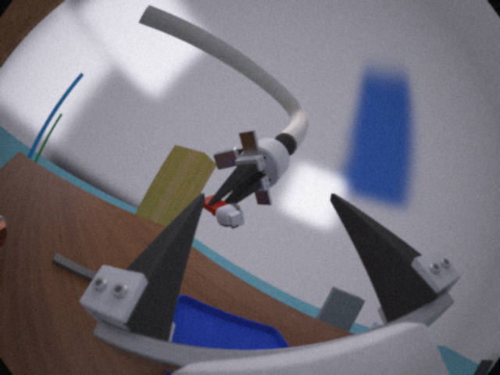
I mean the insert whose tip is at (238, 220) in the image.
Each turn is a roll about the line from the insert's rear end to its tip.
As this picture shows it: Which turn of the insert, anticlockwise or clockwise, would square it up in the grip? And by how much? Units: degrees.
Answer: 10 degrees anticlockwise
